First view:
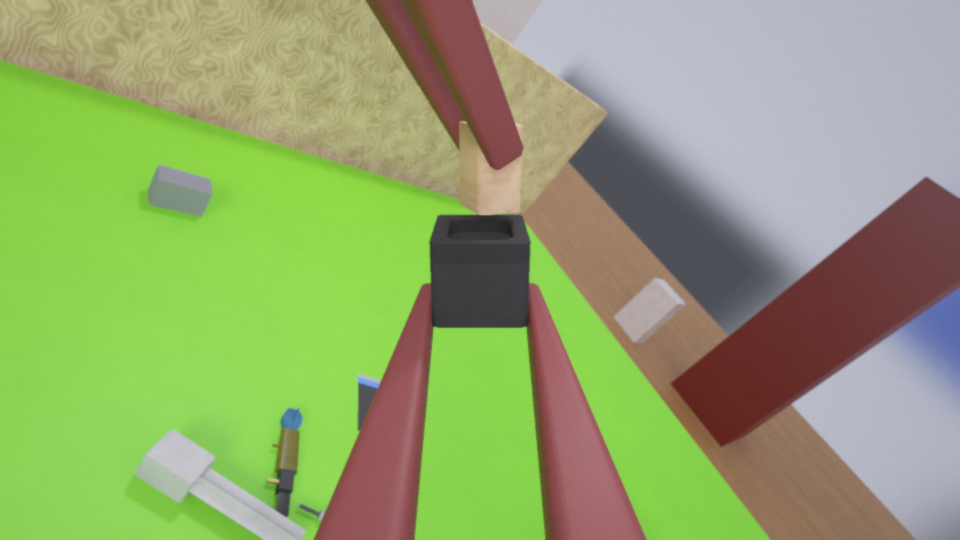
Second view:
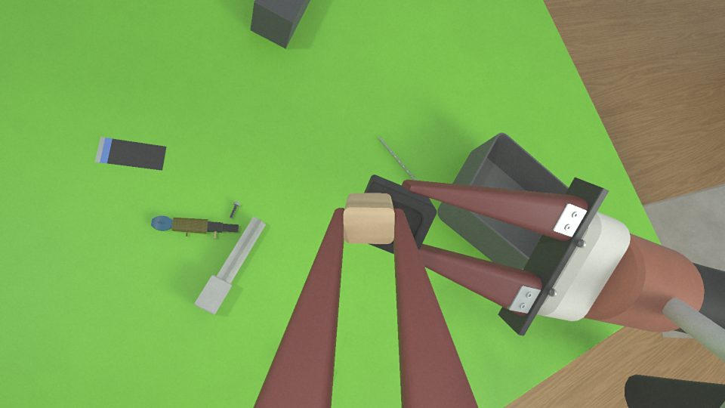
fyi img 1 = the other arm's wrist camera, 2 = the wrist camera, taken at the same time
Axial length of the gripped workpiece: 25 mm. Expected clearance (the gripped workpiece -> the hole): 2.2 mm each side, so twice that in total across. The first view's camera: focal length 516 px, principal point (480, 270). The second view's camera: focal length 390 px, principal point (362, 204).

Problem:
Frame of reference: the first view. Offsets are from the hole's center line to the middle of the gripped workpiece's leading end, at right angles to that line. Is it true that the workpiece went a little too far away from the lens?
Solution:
Yes

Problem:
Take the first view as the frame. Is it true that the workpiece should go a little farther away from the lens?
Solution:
No

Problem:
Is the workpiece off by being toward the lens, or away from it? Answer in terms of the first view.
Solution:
Away from the lens, 12.8 mm.

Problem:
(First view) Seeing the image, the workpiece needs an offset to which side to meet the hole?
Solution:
The left

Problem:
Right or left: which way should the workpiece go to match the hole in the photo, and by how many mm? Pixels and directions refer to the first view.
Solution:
Left, 2.6 mm
